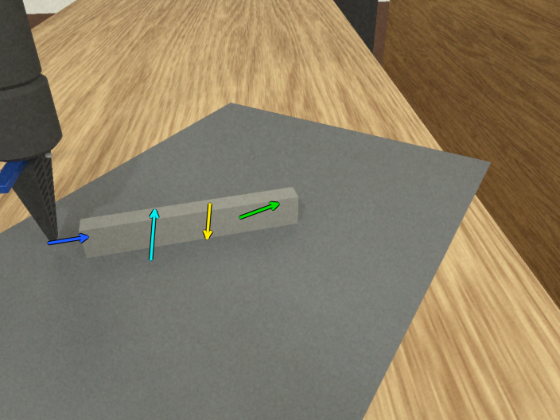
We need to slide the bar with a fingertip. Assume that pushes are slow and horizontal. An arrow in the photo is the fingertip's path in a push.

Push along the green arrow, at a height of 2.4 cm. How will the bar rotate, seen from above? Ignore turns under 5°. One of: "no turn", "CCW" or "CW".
no turn
